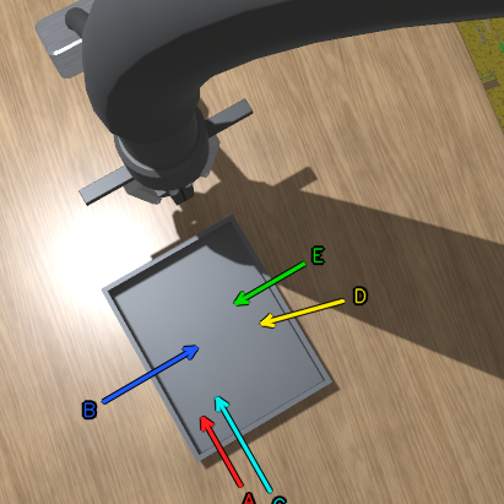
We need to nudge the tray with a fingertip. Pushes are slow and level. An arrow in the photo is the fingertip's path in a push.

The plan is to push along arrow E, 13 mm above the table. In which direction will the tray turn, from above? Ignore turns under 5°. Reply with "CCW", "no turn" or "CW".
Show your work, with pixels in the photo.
The push goes from [303, 263] to [236, 302].
In the photo, it goes mostly left.
The center of mass is at [216, 336].
The push's line passes above the center of mass.
Pushing left, above the center of mass, turns it counterclockwise.
Answer: CCW
